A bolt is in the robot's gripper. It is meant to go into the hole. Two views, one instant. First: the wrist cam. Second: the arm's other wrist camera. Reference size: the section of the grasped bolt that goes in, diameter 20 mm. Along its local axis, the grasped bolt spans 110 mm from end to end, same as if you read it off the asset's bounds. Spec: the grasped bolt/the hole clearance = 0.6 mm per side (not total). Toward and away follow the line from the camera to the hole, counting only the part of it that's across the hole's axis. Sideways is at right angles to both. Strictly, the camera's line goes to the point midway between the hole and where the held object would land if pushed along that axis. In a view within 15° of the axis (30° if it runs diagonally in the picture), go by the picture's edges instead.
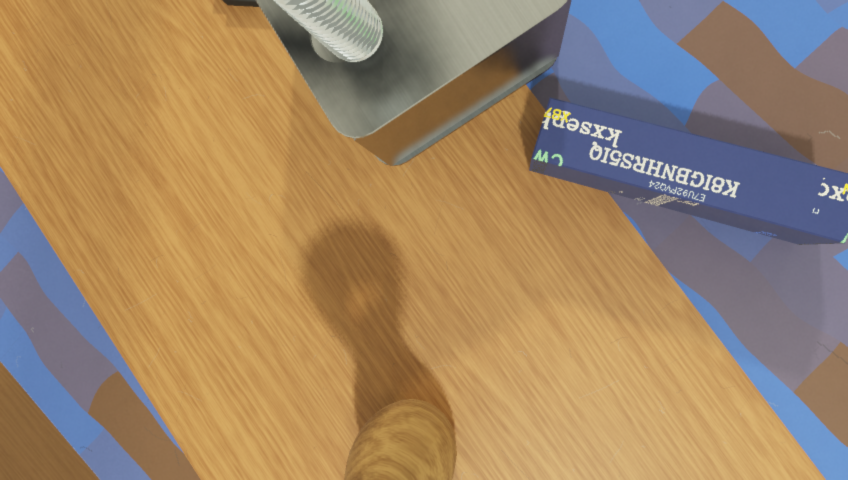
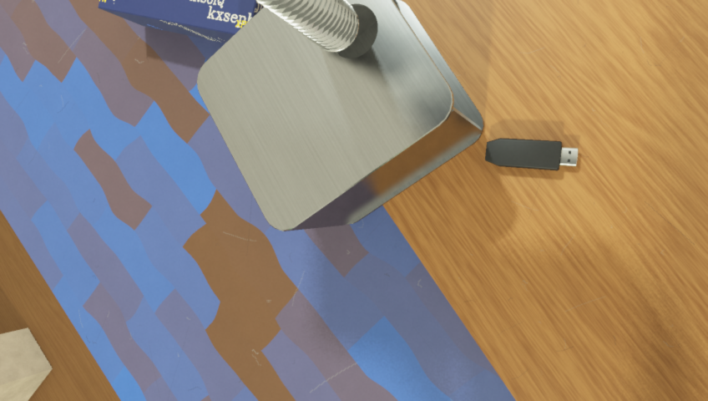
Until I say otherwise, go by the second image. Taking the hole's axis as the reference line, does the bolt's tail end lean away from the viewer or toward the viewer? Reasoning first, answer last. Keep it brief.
Tip at (336, 28)
20 mm back along its center line: (314, 9)
If it were straight, that would be at (311, 10)
The difference has a component of 1.6 px toward the viewer
At about 2.4 px/mm, that's 1.6 / 2.4 = 0.7 mm
Its tail end leans asin(0.7 / 20) = 2° that way, so its tip points away from the viewer
=> toward
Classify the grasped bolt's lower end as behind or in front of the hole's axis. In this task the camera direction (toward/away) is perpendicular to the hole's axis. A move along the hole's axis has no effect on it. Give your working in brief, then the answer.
The second image: tip at (336, 28), hole at (352, 31)
The first image: tip at (355, 33), hole at (338, 31)
Let g be the gap along the axis, d the offset away from the second image's camera, and s the offset downward in the second image
s ≈ 2.7 mm
In the second image it looks 5.9 mm out along the axis: 0.5 g + 0.87 d - 0.01 s = 5.9
In the first image it looks -3.9 mm out along the axis: 0.43 g - 0.88 d + 0.21 s = -3.9
Solving: g = 1.6 mm, d = 5.9 mm
=> behind
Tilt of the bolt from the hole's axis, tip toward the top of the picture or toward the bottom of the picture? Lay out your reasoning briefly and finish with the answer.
Tip at (336, 28)
20 mm back along its center line: (314, 9)
If it were straight, that would be at (311, 10)
The difference has a component of 2.9 px toward the top of the picture
At about 2.92 px/mm, that's 2.9 / 2.92 = 1.0 mm
Its tail end leans asin(1.0 / 20) = 3° that way, so its tip points toward the bottom of the picture
=> down
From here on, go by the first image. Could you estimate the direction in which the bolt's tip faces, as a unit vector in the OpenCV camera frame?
[0.21, -0.01, 0.98]
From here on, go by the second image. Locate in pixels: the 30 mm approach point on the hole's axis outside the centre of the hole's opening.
(316, 3)
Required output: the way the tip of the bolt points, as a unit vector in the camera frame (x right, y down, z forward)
[0.36, 0.01, 0.93]
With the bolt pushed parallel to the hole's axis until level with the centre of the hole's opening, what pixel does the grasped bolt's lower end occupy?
(338, 29)
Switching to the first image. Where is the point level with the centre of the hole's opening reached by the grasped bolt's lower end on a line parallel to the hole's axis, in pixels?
(356, 35)
